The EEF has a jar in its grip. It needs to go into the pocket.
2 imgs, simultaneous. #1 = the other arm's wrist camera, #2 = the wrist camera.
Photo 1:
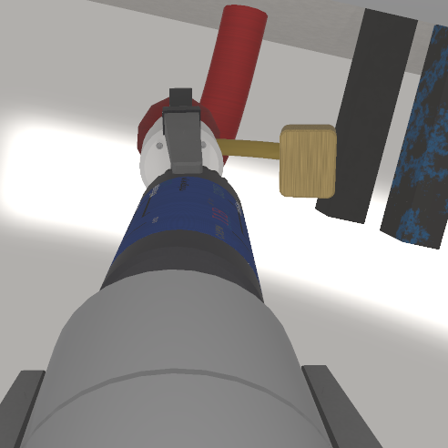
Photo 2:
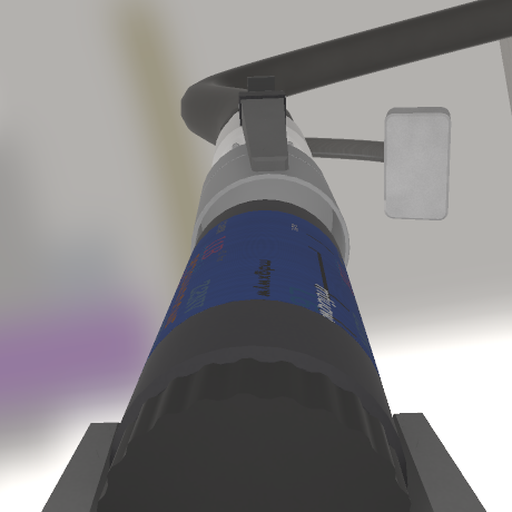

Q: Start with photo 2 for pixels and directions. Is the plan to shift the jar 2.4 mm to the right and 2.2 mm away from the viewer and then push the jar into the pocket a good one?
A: Not yet. Tilt the jar's rear end 3° to the right and 5° away from the viewer, pivoting on its leading end. Then make that move, and push it straight in.
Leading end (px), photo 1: [178, 333]
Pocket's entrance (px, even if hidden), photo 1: [173, 379]
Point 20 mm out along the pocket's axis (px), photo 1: [172, 337]
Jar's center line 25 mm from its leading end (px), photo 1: [181, 297]
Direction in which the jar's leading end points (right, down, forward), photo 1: [-0.09, 0.23, -0.97]
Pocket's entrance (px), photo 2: [270, 250]
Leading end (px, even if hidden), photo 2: [266, 272]
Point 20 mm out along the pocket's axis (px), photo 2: [272, 270]
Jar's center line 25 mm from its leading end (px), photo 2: [265, 298]
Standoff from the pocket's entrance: 25.9 mm
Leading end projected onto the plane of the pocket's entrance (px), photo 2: [264, 246]
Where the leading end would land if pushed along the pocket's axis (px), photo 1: [180, 387]
